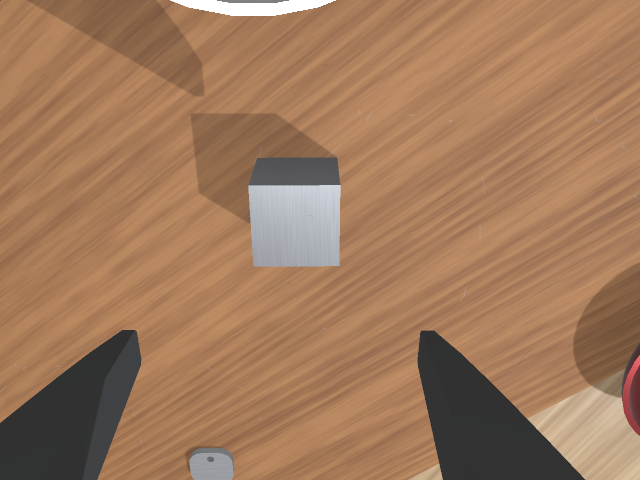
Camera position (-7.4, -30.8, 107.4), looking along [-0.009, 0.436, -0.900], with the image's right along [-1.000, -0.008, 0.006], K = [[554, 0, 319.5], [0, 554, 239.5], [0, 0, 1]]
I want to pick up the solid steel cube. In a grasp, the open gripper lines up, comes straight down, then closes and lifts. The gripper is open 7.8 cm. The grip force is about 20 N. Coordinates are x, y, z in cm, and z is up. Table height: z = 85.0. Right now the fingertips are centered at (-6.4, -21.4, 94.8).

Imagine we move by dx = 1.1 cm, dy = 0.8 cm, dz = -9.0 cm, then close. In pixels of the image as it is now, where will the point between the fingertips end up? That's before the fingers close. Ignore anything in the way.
(266, 234)

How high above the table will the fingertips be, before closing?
0.8 cm

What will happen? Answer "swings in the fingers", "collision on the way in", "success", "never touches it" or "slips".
success

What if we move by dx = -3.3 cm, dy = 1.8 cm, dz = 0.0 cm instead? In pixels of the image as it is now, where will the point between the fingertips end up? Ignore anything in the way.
(393, 396)

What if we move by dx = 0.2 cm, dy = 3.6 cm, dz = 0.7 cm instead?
(275, 459)

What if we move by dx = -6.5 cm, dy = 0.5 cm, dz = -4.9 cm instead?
(465, 275)

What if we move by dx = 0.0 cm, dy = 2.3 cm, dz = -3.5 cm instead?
(286, 338)
